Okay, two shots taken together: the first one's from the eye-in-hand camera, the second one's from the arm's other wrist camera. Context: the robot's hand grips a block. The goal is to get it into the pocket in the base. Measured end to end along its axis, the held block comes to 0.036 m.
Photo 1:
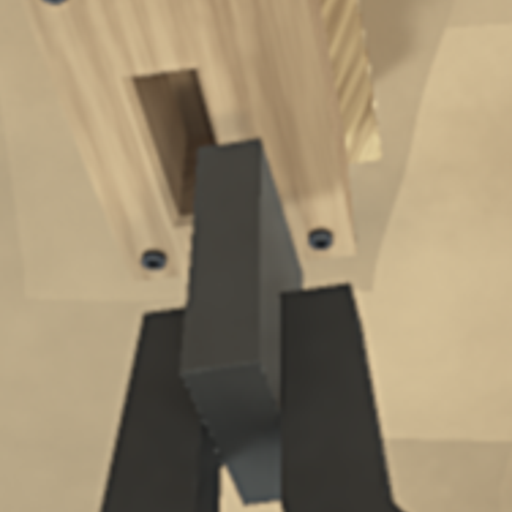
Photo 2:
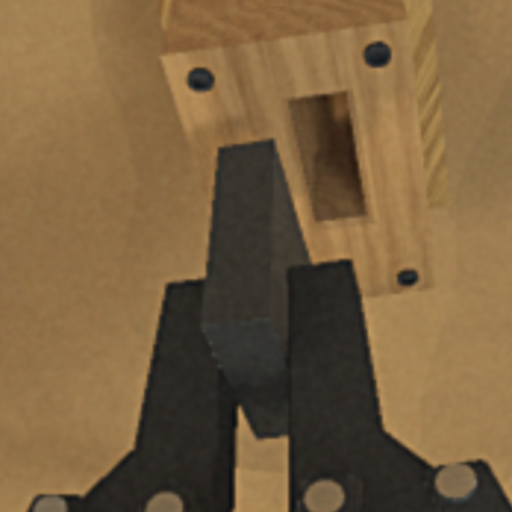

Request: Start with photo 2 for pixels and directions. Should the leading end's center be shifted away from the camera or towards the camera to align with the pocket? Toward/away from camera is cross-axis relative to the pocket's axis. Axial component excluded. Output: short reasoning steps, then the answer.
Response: Photo 2: leading end at [267, 208], pocket at [330, 165]
Photo 1: leading end at [253, 212], pocket at [186, 151]
Let g be the gap along the axis, d the offset away from photo 2's camera, and s the offset to the right in photo 2
s ≈ -10.8 mm
In photo 2 it looks 6.5 mm out along the axis: 0.69 g + 0.73 d + 0.04 s = 6.5
In photo 1 it looks 8.0 mm out along the axis: 0.69 g - 0.72 d + 0.11 s = 8.0
Solving: g = 11.7 mm, d = -1.6 mm
So: Away
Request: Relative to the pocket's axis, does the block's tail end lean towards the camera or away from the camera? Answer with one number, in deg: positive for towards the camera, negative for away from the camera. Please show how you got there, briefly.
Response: If it were straight, the block would be seen about 46° from end-on
It's seen about 45° from end-on
Its tail end leans 46 - 45 = 1° towards the camera, so its leading end points away from the camera
So: 1
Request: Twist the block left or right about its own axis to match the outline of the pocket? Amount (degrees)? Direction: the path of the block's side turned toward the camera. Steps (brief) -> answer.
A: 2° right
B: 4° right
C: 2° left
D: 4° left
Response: Across its leading end, its midline runs from [241, 211] to [294, 204]
Matched to the pocket, that would run from [240, 211] to [294, 204]
So it's rolled about 2° left
So: A
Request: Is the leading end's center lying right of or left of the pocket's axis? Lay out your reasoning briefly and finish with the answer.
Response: Leading end at [267, 208], pocket at [330, 165]
Gap along the axis ≈ 11.7 mm
Pushed straight in, it lands at [268, 160]
Its miss has a component of 61.4 px left
Scale that way ≈ 5.66 px/mm
Offset = 61.4 / 5.66 = 10.8 mm
So: Left
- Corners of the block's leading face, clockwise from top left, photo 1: [198, 146], [261, 136], [303, 271], [247, 279]
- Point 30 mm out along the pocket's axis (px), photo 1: [169, 308]
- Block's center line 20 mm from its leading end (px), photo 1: [252, 327]
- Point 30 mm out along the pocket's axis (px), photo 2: [337, 298]
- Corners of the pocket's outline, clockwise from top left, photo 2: [287, 103], [346, 95], [368, 220], [315, 226]
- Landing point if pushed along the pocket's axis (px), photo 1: [254, 157]
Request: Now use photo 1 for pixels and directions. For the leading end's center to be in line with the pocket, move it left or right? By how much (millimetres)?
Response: 10.9 mm left
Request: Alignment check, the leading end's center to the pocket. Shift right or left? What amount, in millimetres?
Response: 10.9 mm left
